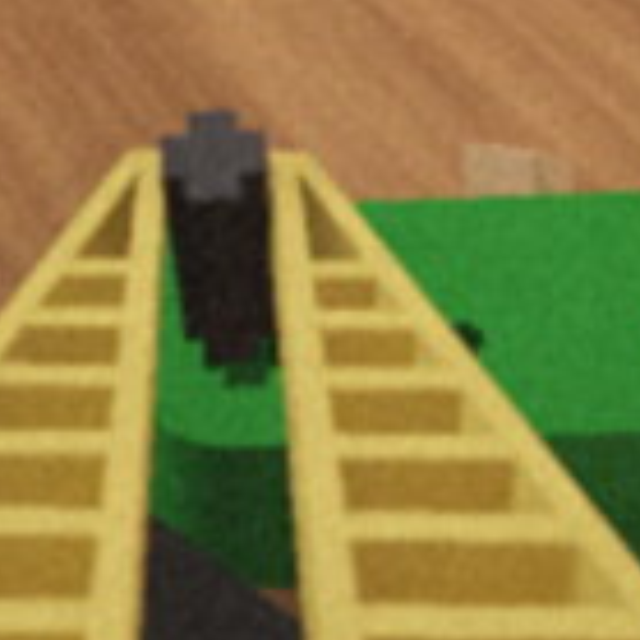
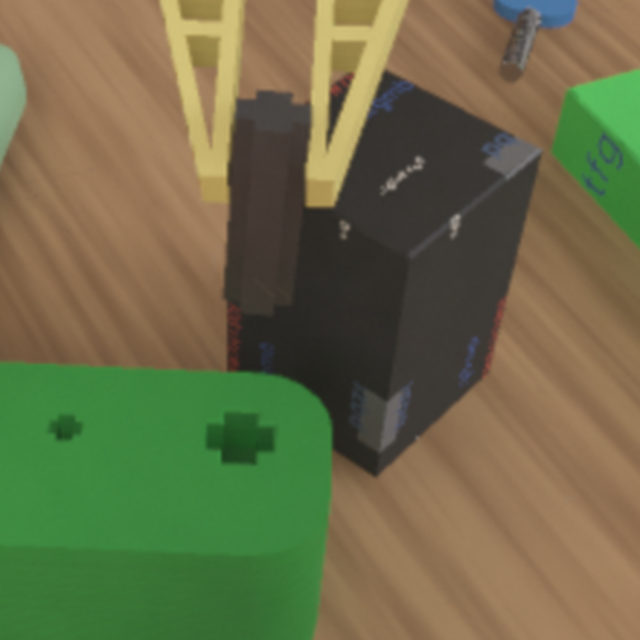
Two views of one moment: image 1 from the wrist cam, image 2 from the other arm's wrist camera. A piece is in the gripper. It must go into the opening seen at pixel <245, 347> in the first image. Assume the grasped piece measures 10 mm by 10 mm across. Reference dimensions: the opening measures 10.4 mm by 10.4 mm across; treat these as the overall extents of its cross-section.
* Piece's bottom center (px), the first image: [231, 319]
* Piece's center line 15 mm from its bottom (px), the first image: [222, 240]
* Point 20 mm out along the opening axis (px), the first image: [243, 241]
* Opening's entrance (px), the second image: [239, 435]
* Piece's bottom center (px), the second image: [257, 292]
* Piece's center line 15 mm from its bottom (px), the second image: [265, 204]
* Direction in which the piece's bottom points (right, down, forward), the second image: [-0.07, 0.67, 0.74]
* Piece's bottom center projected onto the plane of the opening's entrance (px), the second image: [254, 386]
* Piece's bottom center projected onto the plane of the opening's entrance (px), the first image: [234, 424]

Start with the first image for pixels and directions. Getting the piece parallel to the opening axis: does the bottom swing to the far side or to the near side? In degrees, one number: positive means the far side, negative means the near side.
-6

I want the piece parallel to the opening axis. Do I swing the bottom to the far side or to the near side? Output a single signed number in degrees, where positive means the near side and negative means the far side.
6

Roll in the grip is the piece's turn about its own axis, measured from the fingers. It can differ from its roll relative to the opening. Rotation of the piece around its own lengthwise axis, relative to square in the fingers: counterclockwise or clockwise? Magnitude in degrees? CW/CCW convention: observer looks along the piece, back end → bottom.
2° counterclockwise

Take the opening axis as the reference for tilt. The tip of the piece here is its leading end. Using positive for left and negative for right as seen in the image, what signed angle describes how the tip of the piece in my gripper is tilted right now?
-2°

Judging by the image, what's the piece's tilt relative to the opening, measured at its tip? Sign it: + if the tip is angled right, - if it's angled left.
2°

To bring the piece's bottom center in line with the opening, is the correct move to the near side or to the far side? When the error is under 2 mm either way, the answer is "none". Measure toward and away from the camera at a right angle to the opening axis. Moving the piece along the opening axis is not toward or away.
Far side

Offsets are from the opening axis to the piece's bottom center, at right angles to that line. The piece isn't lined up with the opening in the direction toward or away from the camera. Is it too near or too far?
Too near

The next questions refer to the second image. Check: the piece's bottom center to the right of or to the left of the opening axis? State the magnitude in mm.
2.1 mm right

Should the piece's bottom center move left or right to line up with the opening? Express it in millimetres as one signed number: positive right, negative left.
-2.1

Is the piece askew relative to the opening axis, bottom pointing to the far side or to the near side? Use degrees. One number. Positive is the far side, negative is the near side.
-5

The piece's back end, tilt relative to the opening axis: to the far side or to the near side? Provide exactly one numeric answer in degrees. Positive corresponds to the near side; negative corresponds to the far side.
-5
